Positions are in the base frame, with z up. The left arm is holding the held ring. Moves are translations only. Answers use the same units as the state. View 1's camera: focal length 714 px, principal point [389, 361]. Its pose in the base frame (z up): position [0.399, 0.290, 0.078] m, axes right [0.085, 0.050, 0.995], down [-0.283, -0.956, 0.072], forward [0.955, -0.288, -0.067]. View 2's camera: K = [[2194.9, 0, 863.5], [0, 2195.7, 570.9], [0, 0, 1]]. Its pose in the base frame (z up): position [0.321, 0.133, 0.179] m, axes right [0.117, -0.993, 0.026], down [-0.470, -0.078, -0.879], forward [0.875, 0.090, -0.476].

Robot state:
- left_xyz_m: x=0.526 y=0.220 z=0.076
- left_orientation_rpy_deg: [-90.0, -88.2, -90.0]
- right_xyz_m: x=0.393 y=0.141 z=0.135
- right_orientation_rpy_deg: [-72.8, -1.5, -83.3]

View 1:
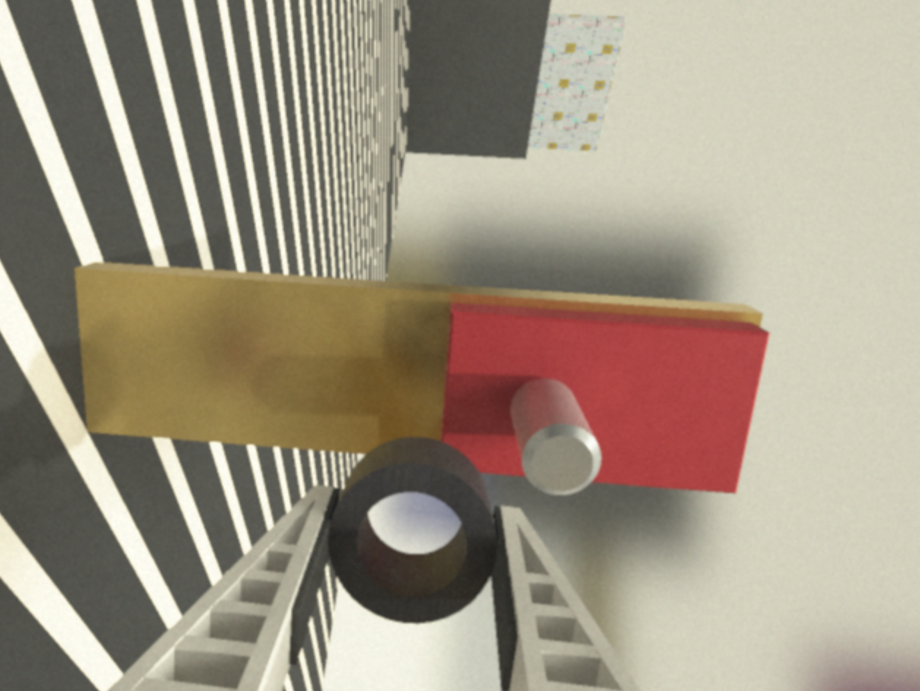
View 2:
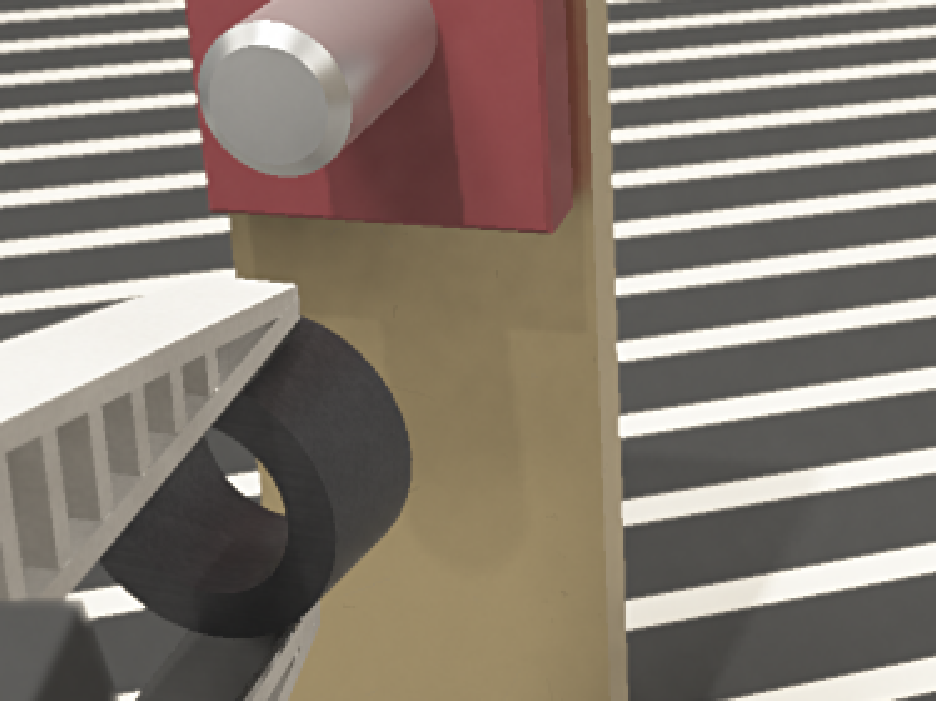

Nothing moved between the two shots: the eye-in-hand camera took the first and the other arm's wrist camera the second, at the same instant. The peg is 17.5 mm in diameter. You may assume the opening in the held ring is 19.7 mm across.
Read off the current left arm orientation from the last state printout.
[-90.0, -88.2, -90.0]
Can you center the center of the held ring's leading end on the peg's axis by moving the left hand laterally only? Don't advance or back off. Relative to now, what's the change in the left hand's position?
x=0.000 y=0.005 z=0.032
